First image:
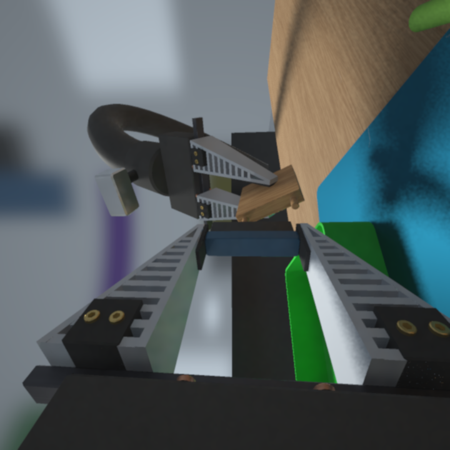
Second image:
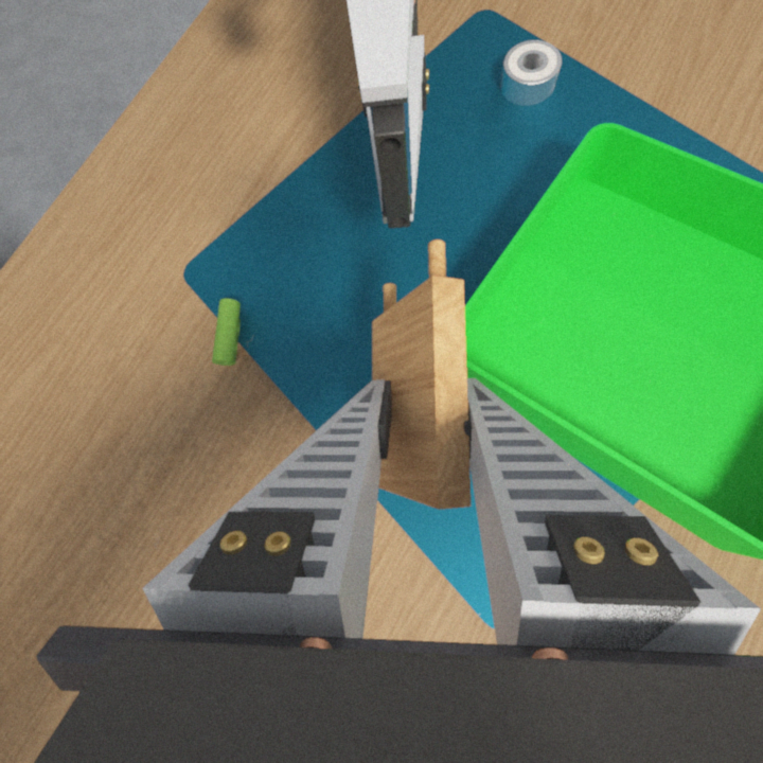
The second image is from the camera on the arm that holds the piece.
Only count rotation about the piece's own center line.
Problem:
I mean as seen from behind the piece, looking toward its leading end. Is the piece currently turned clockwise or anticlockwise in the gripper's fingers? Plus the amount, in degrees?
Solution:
Clockwise, 27°
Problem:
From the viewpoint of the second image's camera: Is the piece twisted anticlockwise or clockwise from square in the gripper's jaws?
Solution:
Clockwise
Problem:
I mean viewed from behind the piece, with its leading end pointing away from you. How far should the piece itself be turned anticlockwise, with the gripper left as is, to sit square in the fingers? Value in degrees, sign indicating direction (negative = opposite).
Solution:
27
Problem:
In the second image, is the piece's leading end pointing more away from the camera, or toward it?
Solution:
Away
